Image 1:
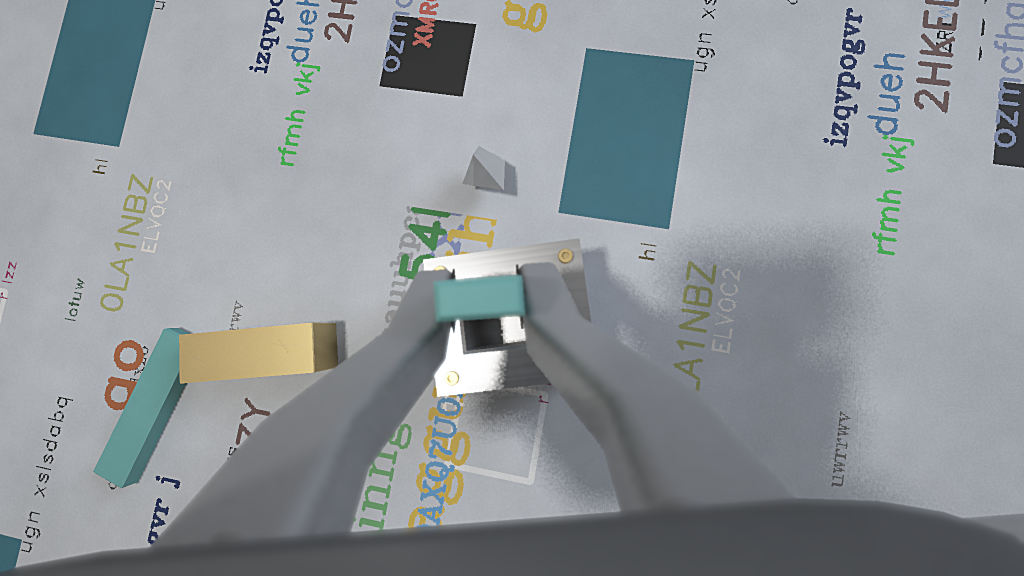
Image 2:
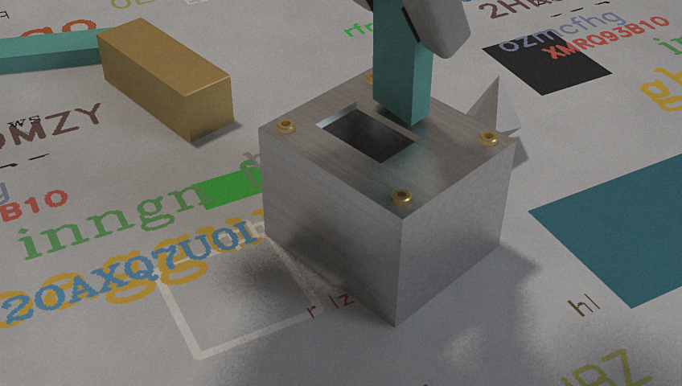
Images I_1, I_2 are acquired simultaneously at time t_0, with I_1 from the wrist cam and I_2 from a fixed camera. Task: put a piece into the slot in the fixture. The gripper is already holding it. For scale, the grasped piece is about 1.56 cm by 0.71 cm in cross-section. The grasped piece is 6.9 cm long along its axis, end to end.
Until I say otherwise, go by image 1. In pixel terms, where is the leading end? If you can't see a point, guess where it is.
(491, 286)

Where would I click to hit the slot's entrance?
(496, 326)

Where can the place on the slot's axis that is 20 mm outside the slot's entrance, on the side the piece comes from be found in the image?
(488, 326)

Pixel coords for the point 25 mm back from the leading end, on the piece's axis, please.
(488, 289)

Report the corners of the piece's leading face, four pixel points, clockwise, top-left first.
(470, 280), (510, 277), (511, 293), (471, 295)

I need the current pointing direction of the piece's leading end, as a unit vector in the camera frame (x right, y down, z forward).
[-0.02, -0.03, 1.00]

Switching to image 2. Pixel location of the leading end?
(400, 108)

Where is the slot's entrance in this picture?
(368, 131)

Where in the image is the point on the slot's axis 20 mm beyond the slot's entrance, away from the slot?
(370, 68)

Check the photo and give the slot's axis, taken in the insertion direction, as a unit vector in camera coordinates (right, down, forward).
[-0.01, 0.77, 0.64]

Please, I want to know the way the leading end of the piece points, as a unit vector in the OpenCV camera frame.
[0.02, 0.67, 0.75]

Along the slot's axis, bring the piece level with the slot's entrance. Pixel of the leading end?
(400, 112)

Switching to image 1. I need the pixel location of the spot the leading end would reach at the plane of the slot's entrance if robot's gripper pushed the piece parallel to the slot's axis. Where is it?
(491, 287)

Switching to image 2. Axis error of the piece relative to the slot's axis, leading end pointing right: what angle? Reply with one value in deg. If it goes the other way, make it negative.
1

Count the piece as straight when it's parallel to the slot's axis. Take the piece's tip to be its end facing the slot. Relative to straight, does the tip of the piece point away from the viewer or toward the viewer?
away

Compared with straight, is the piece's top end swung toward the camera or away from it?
The top end is swung toward the camera.

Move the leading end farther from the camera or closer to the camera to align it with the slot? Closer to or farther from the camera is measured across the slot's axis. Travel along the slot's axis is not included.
closer

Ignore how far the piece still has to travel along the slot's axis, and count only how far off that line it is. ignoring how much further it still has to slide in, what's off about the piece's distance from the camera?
it's too far

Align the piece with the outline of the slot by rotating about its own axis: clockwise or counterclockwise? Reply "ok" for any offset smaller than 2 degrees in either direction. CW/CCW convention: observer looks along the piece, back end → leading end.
counterclockwise

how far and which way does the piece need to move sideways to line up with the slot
8.7 mm left

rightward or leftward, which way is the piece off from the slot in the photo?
rightward
